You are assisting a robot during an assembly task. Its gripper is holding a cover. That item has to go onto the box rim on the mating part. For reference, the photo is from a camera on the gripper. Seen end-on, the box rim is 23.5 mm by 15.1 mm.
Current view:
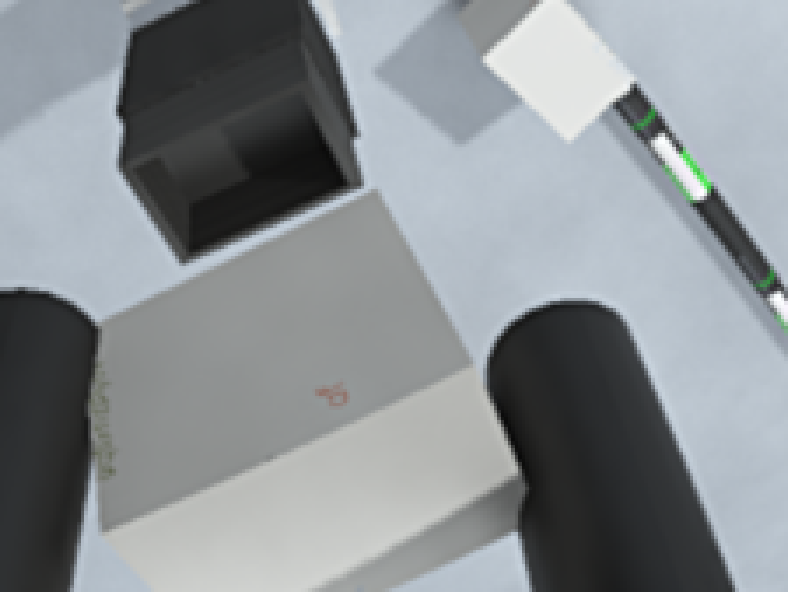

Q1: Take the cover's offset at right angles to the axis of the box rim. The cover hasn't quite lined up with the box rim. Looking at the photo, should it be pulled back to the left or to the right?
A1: It should be pulled back to the left.
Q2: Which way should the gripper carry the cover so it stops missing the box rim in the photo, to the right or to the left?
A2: It should carry it to the left.
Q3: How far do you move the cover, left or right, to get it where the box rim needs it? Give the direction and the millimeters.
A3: 2 mm left
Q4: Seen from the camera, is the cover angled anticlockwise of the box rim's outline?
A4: No
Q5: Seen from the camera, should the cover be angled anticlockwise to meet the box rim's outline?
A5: Yes
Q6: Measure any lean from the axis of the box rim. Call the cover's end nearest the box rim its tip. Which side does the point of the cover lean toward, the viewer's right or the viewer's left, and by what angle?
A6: The viewer's left, 8°
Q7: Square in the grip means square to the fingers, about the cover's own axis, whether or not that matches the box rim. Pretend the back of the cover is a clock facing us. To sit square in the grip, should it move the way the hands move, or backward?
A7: It should move the way the hands move, 26°.
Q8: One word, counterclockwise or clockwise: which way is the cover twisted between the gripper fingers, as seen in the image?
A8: counterclockwise
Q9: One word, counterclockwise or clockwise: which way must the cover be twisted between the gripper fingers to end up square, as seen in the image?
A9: clockwise
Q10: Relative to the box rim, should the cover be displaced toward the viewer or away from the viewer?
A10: Away from the viewer
